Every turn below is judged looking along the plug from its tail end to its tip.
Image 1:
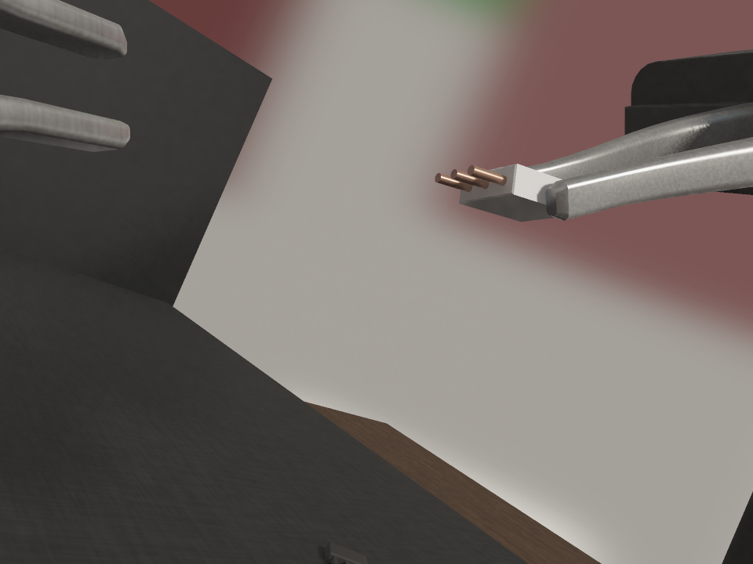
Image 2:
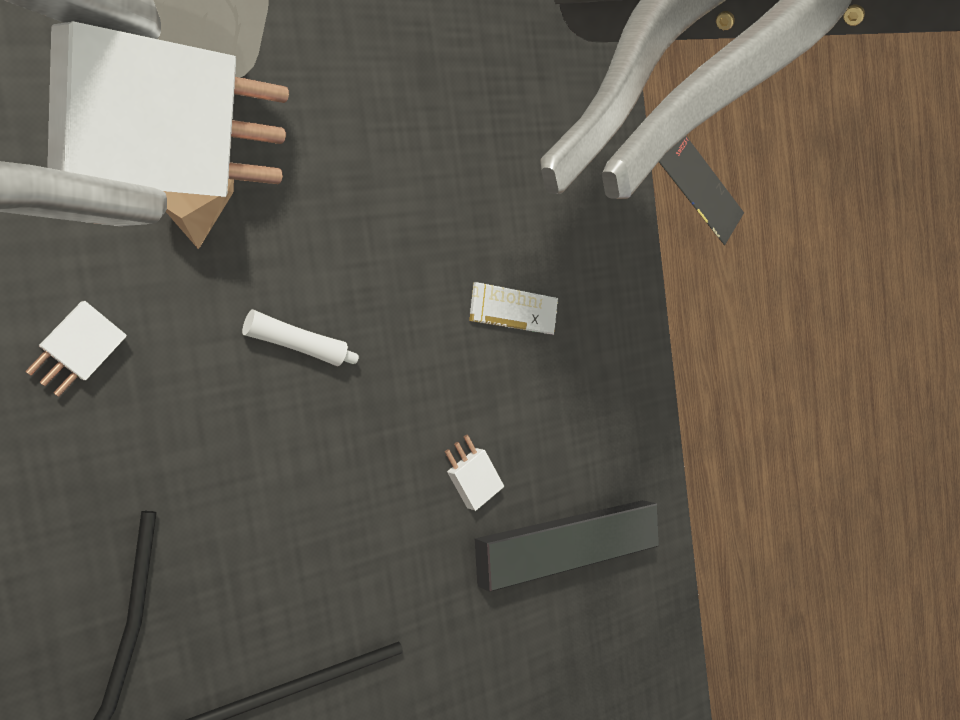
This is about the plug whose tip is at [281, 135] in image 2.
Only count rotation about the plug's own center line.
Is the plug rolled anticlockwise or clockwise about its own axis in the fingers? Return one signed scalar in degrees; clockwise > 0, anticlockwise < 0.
12
